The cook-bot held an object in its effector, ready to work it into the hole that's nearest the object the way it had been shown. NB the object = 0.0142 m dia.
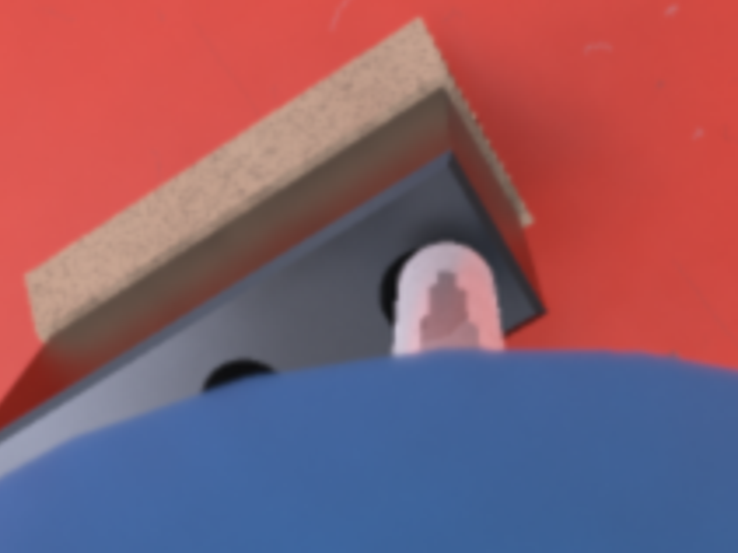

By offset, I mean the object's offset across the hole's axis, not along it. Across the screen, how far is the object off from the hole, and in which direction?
3.1 mm to the right
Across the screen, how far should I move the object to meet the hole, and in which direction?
3.1 mm to the left
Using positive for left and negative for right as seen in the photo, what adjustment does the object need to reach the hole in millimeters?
+3.1 mm
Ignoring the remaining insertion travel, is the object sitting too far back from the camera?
No.
